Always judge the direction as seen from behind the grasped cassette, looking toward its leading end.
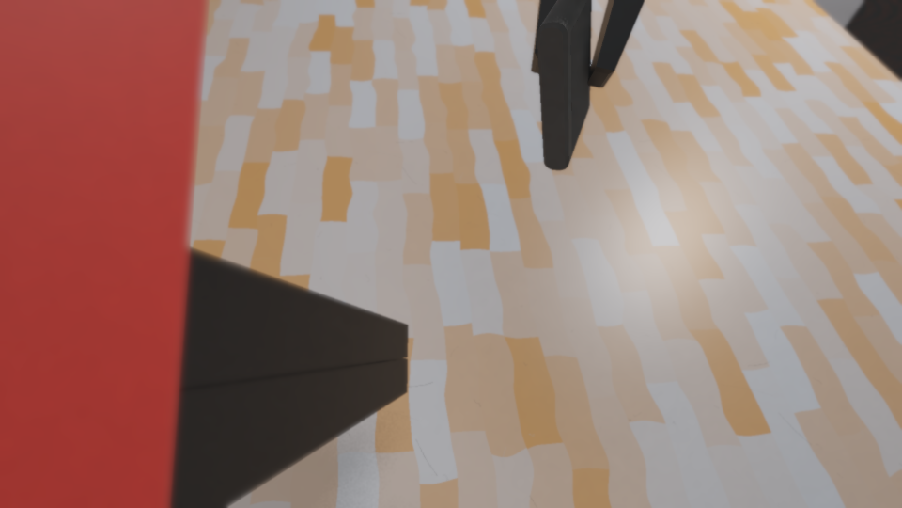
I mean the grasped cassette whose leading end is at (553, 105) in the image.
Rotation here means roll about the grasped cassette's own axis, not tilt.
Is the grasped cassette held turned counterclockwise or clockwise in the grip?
Clockwise

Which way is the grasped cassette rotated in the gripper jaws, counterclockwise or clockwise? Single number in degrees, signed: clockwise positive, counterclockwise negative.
17.2
